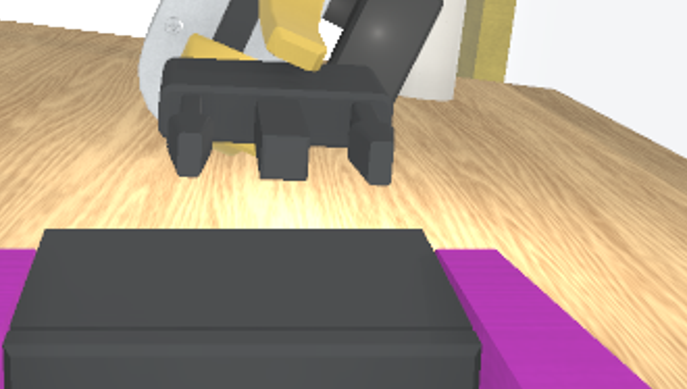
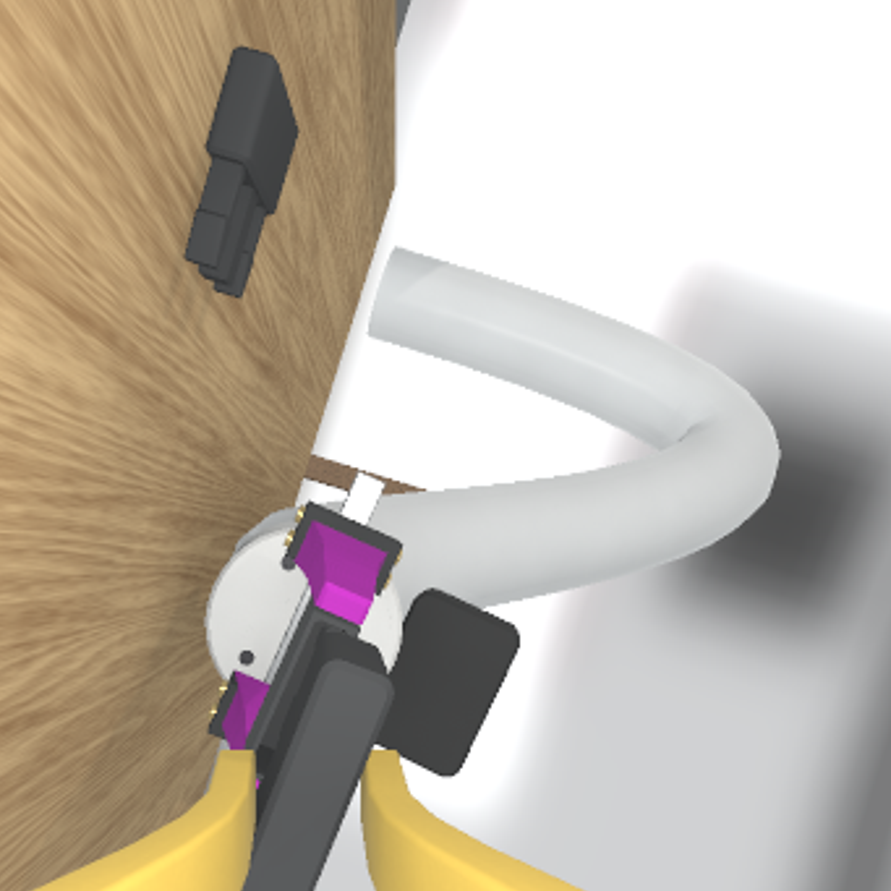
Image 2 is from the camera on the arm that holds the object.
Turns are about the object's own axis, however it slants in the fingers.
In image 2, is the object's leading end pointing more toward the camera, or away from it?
Away
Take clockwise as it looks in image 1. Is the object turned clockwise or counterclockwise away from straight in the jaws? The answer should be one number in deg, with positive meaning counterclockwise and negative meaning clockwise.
+21
